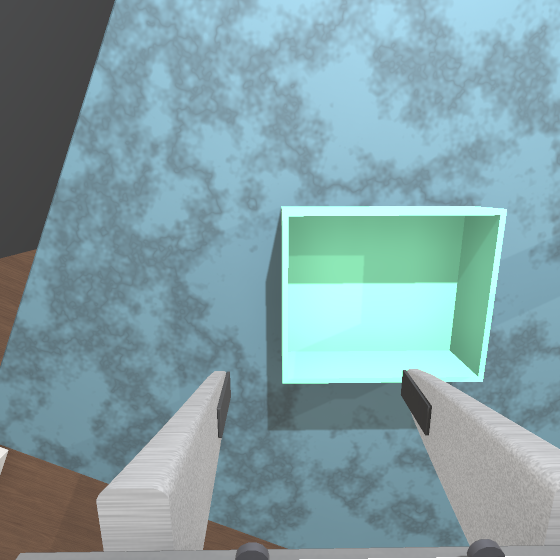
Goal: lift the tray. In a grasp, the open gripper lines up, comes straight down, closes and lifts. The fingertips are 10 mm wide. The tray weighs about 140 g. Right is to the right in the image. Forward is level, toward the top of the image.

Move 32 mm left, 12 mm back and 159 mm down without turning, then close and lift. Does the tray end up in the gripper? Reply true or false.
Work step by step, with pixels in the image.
Open fingertips: [214, 291] and [290, 290]
Their height above the table: 23 mm
Way in: clear.
The fingers overlap it by 26 mm from their tips.
Width at the pads: 3 mm
Once gripped, the pads press on it head-on.
Weight: about 140 g
Center of mass: [376, 289], 73 mm horizontally from the middle of where it's gripped
The pads can hold that.
Answer: true

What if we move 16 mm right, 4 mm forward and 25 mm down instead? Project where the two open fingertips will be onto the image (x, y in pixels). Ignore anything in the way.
[277, 343] and [421, 342]

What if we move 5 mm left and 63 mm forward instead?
[208, 193] and [402, 192]
